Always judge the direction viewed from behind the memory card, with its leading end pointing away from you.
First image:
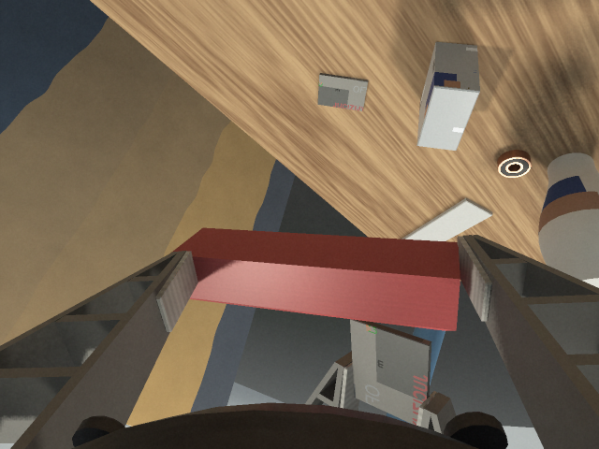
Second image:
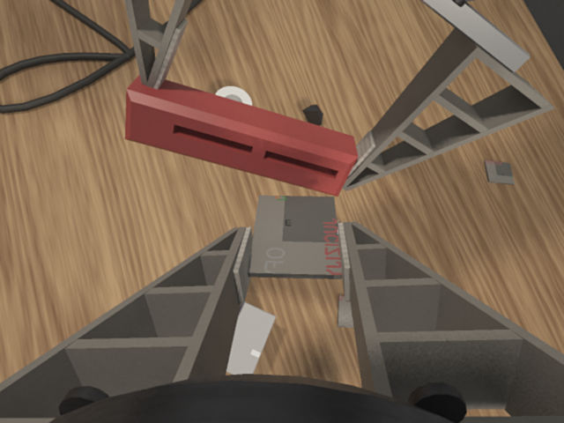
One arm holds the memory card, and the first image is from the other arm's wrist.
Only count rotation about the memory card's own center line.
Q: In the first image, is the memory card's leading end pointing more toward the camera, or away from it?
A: toward

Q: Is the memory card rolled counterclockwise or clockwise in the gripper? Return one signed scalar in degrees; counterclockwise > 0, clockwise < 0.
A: -5.4

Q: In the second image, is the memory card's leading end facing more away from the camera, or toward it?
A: away
